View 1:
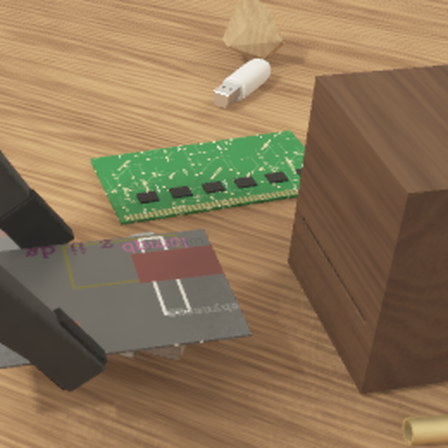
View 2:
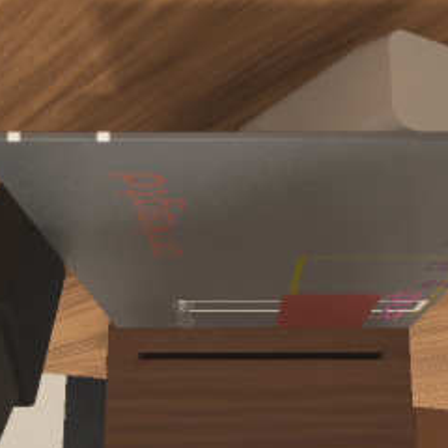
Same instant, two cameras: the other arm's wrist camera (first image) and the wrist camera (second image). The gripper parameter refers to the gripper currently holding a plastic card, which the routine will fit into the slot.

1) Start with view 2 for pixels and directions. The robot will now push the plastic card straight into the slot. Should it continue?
Yes. It's lined up and straight, so push it straight in.

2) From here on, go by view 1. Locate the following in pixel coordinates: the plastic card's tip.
(226, 278)

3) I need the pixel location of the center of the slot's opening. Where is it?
(331, 266)

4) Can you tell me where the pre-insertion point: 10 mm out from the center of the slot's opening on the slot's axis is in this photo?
(302, 269)

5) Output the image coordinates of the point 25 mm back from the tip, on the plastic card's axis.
(150, 288)

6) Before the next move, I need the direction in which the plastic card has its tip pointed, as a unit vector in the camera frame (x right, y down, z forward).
[0.98, -0.11, 0.16]

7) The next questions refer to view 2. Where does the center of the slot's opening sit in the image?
(260, 354)

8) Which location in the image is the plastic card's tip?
(262, 325)

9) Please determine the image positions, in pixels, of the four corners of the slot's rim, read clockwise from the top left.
(143, 351), (377, 351), (377, 357), (142, 357)

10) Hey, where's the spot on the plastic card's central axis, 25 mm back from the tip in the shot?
(266, 295)

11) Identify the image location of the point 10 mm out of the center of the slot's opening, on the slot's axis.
(260, 347)

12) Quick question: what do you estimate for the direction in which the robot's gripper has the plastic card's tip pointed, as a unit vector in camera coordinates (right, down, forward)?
[0.00, 0.24, 0.97]

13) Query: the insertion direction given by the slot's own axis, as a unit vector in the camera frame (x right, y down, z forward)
[0.00, 0.24, 0.97]

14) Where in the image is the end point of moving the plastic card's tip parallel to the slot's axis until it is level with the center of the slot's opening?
(259, 355)

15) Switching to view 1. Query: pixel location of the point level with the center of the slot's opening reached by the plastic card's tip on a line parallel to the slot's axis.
(331, 266)
